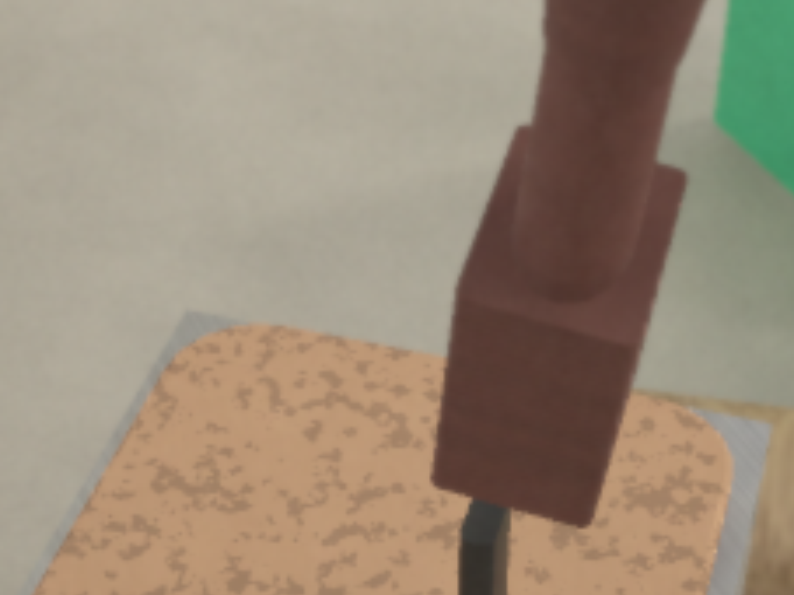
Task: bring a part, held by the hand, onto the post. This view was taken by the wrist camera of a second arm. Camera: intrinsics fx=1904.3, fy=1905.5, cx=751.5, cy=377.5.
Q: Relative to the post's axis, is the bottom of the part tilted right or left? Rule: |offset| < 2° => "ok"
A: left
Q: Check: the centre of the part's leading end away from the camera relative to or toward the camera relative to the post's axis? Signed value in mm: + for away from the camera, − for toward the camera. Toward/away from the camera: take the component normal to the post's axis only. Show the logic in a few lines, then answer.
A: Bottom at (536, 425), post at (485, 513)
Gap along the axis ≈ 7.1 mm
Pushed straight on, it lands at (531, 508)
Its miss has a component of 6.6 px away from the camera
Scale that way ≈ 12.01 px/mm
Offset = 6.6 / 12.01 = 0.5 mm
Final answer: 0.5
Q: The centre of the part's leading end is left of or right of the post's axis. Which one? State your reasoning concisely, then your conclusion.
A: Bottom at (536, 425), post at (485, 513)
Gap along the axis ≈ 7.1 mm
Pushed straight on, it lands at (531, 508)
Its miss has a component of 45.8 px right
Scale that way ≈ 16.51 px/mm
Offset = 45.8 / 16.51 = 2.8 mm
Final answer: right
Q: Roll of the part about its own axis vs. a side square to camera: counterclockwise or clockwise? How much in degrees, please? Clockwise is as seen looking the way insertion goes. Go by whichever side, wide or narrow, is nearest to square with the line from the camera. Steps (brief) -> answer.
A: Across its bottom, its midline runs from (458, 402) to (614, 447)
Square to the camera, that would run from (456, 409) to (616, 440)
So it's rolled about 5° clockwise
Final answer: clockwise, 5°
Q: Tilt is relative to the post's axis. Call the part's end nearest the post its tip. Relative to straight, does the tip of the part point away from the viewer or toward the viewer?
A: away
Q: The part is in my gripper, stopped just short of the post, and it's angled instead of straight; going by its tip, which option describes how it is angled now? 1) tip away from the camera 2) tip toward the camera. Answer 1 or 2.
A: 1
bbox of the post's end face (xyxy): [460, 482, 510, 545]
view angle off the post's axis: 43°
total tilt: 12°
